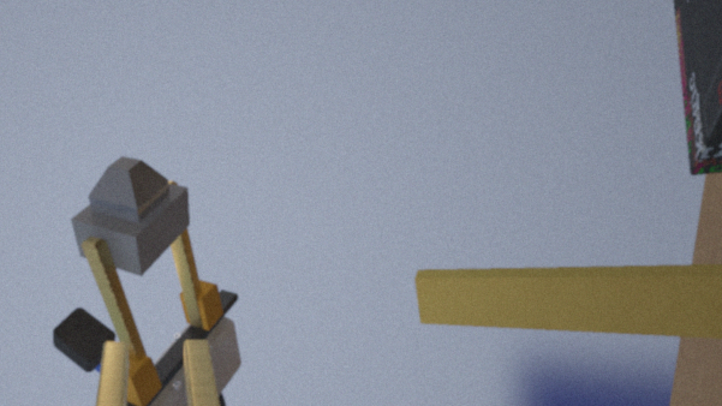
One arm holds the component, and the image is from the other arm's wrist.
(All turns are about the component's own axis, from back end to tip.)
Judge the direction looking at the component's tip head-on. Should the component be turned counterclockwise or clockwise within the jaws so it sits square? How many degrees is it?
6 degrees clockwise
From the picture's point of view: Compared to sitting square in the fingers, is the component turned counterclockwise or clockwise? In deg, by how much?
6 degrees counterclockwise
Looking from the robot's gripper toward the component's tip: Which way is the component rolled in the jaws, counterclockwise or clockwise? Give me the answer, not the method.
clockwise
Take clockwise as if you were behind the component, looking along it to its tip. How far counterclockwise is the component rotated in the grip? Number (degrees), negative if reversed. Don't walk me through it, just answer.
-6
